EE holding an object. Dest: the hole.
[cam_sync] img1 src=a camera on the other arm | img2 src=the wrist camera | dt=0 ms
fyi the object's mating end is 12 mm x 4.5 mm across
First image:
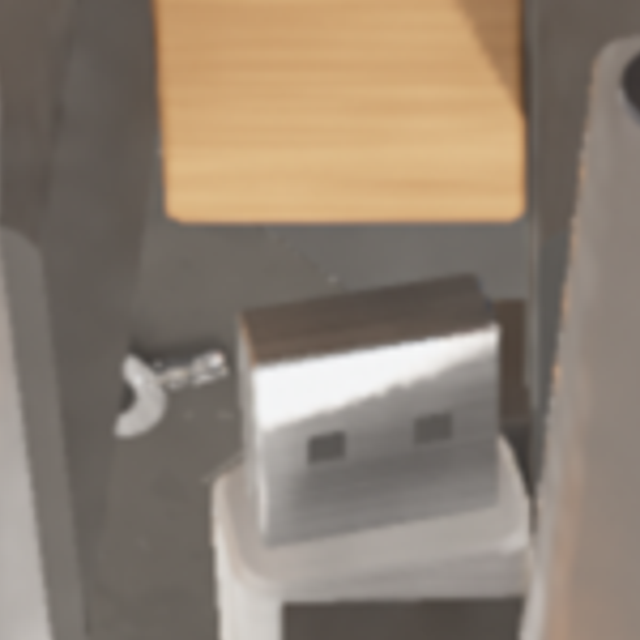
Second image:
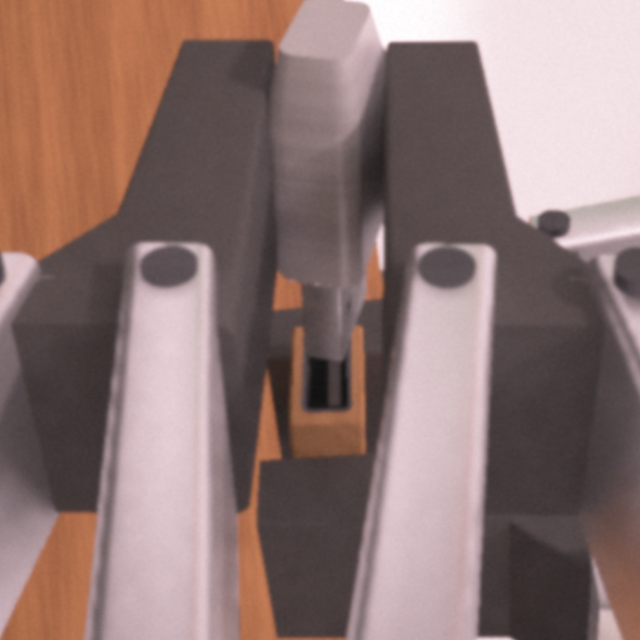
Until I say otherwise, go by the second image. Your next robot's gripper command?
Twist the object 14.2° counterclockwise, as seen from its rear end. Move the object 1 mm left and 1 mm away from the camera. Then push it straight in.
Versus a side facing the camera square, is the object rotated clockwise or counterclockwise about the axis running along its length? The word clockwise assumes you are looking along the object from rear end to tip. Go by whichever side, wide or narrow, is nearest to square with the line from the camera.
Clockwise
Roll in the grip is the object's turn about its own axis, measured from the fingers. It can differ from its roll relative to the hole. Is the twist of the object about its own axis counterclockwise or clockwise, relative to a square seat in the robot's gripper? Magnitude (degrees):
Clockwise, 12.1°
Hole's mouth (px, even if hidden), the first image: (348, 164)
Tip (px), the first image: (367, 317)
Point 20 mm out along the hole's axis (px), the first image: (358, 476)
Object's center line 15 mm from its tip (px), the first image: (374, 542)
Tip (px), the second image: (336, 323)
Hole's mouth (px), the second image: (327, 370)
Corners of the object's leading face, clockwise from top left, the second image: (330, 286), (367, 292), (342, 362), (303, 356)
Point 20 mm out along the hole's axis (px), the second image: (321, 240)
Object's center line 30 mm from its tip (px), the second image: (329, 105)
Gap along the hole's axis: 8 mm
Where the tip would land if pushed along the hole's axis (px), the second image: (338, 375)
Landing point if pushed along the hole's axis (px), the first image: (363, 182)
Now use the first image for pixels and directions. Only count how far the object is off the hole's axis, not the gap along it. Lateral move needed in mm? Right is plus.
-1 mm
